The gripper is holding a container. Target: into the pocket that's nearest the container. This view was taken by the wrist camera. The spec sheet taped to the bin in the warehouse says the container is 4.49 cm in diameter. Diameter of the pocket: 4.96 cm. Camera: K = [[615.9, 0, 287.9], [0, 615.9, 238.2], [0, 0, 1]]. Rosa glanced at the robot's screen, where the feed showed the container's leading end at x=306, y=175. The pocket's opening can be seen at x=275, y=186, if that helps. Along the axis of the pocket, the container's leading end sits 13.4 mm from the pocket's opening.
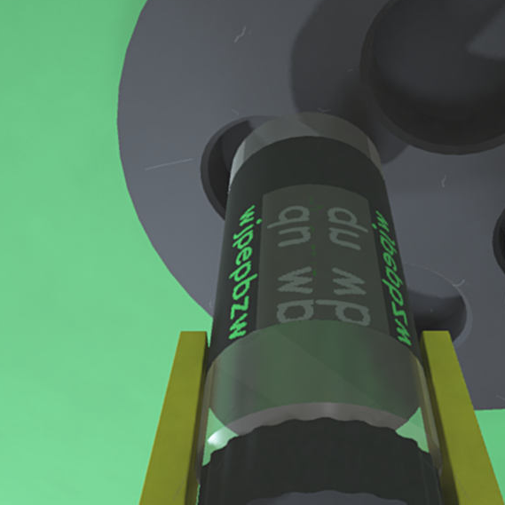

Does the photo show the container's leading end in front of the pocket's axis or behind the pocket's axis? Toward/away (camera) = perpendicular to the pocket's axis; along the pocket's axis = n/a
in front
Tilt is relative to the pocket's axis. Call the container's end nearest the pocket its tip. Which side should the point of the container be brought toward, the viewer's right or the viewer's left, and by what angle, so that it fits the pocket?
The viewer's right, 13°
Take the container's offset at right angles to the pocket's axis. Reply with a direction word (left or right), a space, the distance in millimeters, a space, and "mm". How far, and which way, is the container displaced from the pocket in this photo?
right 7.7 mm
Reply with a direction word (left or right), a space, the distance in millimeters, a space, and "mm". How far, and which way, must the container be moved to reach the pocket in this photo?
left 7.7 mm
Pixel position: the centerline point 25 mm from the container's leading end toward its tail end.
x=308, y=228
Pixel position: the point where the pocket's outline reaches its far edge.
x=256, y=236
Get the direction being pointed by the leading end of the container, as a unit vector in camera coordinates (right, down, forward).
[0.00, -0.65, 0.76]
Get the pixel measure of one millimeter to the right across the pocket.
3.0
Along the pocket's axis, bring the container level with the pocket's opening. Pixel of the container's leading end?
x=315, y=151
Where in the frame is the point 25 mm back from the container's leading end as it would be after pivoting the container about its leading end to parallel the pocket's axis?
x=286, y=226
